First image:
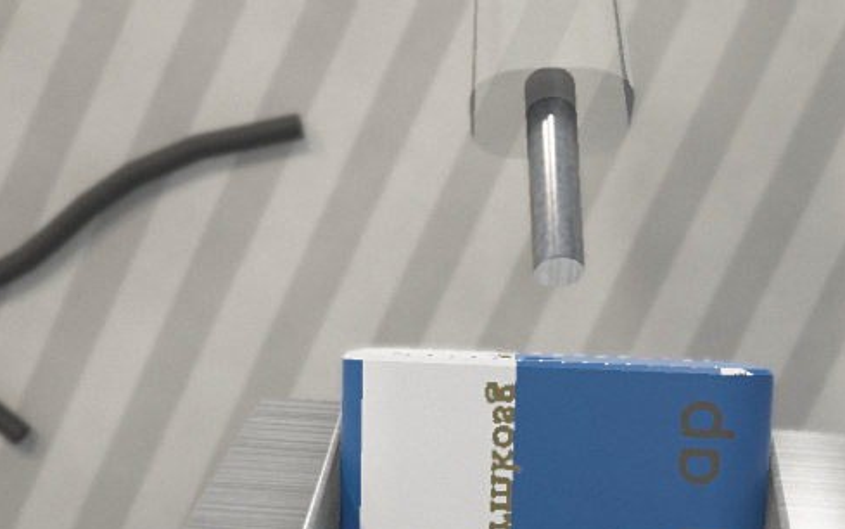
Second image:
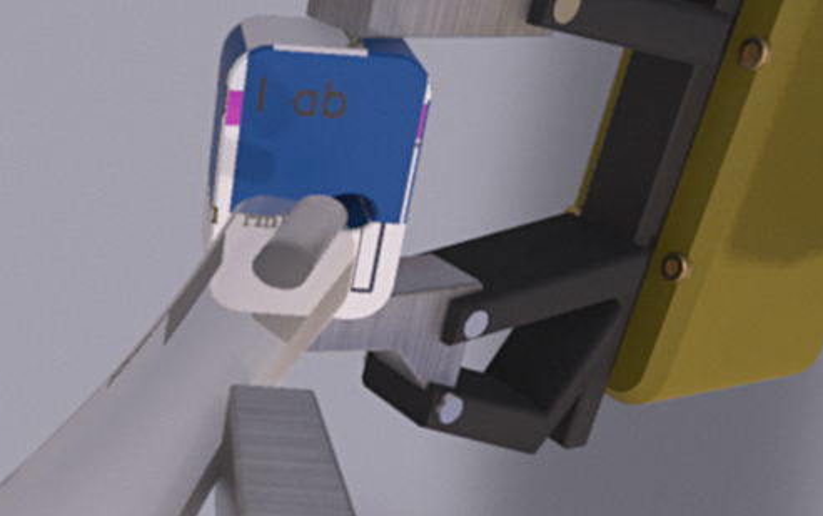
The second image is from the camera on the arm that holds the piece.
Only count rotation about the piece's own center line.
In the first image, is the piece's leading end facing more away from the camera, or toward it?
Toward
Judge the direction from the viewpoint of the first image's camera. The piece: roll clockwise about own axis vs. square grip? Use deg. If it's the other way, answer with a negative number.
1
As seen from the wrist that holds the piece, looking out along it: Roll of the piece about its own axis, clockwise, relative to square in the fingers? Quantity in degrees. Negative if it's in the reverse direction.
-1
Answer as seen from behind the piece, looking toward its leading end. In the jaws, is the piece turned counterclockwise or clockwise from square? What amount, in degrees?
1 degree counterclockwise
